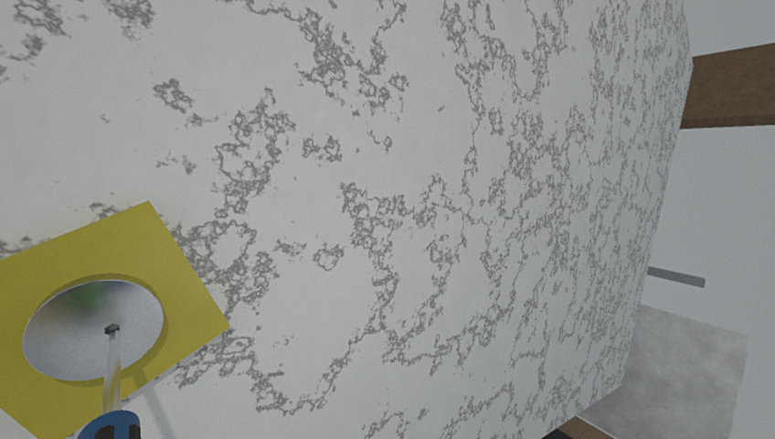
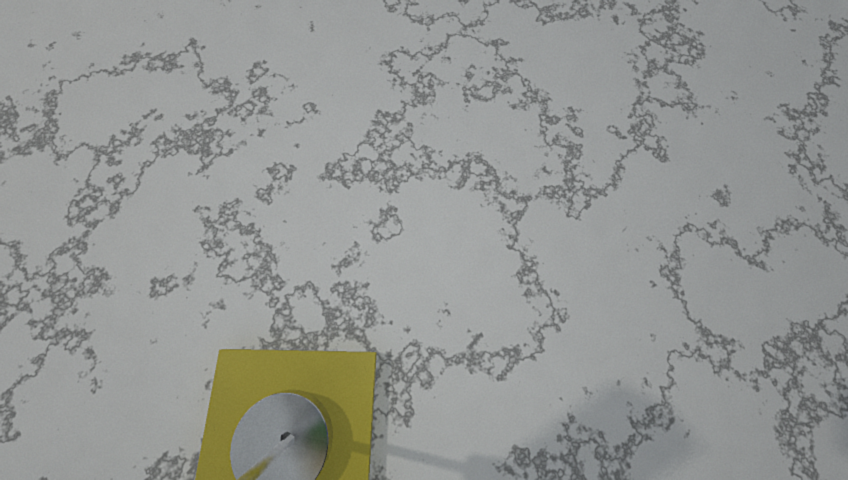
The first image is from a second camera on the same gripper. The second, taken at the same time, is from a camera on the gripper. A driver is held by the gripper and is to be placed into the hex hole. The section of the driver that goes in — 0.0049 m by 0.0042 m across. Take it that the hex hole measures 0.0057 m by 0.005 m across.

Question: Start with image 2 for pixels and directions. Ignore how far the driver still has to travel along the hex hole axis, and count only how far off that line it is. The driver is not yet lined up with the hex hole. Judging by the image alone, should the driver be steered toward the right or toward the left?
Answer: Toward the left
